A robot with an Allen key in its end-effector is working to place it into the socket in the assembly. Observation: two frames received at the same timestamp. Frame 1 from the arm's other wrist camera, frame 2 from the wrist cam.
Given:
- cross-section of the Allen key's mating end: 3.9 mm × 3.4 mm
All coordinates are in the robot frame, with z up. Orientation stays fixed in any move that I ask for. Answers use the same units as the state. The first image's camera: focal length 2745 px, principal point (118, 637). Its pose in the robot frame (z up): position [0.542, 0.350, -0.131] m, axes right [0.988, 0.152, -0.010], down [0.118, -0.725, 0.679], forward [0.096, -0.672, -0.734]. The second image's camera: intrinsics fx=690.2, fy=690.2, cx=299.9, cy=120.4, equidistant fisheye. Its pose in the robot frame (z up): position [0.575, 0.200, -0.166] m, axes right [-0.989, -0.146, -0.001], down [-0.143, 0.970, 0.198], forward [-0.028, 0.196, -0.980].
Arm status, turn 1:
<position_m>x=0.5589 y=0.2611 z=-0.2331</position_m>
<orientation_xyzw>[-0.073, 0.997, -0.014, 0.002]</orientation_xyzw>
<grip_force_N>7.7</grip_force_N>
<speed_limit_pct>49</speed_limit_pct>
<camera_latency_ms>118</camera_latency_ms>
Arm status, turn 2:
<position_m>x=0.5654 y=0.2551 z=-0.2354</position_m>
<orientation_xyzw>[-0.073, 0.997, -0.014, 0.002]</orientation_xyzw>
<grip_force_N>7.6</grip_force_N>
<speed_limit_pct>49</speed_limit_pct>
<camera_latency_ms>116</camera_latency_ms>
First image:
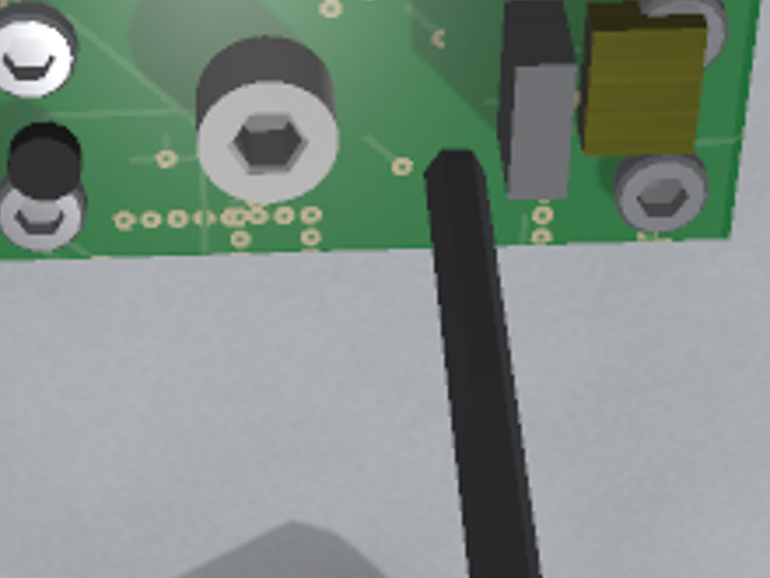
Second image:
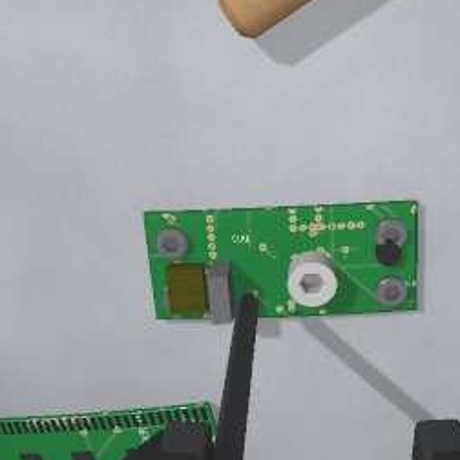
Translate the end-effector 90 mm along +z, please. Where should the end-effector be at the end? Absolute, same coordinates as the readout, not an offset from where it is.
x=0.5654 y=0.2551 z=-0.1454
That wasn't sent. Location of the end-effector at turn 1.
x=0.5589 y=0.2611 z=-0.2331
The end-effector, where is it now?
x=0.5654 y=0.2551 z=-0.2354
